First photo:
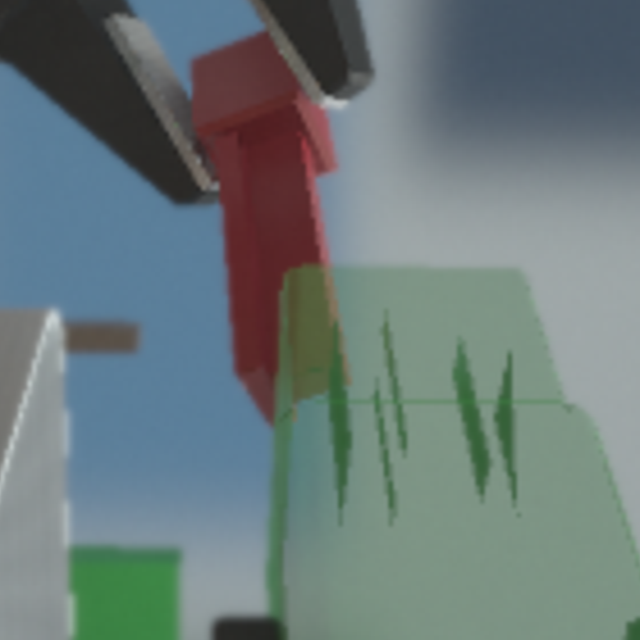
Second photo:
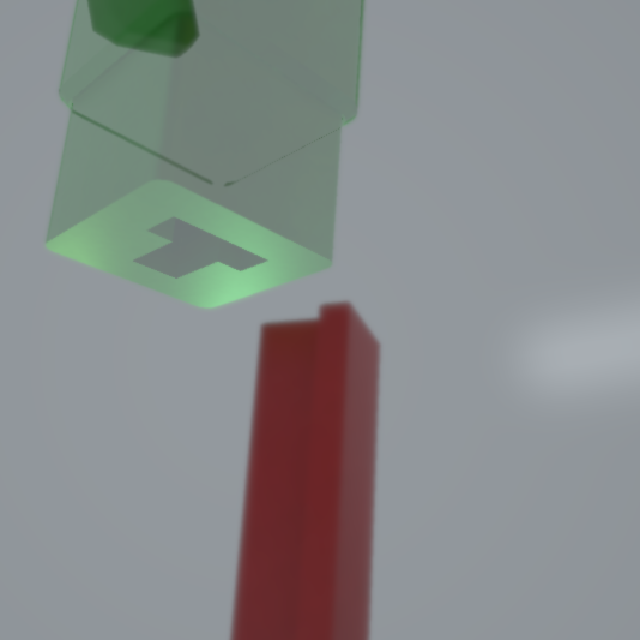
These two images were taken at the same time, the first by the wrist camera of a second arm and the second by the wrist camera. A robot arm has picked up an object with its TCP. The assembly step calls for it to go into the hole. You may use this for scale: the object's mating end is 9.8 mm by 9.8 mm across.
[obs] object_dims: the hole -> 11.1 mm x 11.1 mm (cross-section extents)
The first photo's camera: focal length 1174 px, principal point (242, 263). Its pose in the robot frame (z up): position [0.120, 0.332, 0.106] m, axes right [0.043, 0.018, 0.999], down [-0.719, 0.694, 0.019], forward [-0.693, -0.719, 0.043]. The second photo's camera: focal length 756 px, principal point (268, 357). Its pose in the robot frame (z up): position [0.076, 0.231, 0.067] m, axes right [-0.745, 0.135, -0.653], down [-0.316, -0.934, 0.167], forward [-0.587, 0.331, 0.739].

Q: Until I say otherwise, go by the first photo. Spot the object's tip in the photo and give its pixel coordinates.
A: (299, 390)

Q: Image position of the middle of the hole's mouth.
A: (394, 353)

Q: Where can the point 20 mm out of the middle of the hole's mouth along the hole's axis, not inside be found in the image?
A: (370, 216)

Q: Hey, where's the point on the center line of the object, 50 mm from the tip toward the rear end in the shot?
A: (260, 100)

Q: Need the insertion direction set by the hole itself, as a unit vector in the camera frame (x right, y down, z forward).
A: [0.02, 0.65, -0.76]

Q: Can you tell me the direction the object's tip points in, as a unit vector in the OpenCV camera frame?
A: [0.06, 0.68, -0.74]

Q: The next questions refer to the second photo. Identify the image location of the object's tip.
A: (316, 325)

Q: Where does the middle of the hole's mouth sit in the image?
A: (187, 255)

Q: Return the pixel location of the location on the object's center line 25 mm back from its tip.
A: (297, 601)

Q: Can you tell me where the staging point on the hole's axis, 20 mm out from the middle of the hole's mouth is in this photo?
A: (160, 463)

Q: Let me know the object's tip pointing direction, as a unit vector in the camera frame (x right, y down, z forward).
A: [0.09, -0.93, 0.35]

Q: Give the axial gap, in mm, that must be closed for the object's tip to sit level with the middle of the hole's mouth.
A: 5 mm

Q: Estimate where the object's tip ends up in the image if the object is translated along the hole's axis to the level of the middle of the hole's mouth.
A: (320, 272)

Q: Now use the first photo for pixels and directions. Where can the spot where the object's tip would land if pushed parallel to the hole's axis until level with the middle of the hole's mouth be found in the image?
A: (302, 432)

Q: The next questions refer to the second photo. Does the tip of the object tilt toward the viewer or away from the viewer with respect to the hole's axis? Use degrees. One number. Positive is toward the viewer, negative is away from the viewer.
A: -3

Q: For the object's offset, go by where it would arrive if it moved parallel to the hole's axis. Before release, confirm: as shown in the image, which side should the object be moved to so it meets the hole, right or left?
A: Left

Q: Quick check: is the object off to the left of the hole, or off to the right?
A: It's off to the right.

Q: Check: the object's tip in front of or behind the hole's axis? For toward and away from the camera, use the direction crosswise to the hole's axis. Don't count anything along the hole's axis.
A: Behind

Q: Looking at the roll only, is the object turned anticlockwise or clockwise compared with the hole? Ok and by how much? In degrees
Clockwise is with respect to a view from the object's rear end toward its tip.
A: Clockwise, 24°

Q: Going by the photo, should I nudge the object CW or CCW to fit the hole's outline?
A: Nudge it 24° CCW.
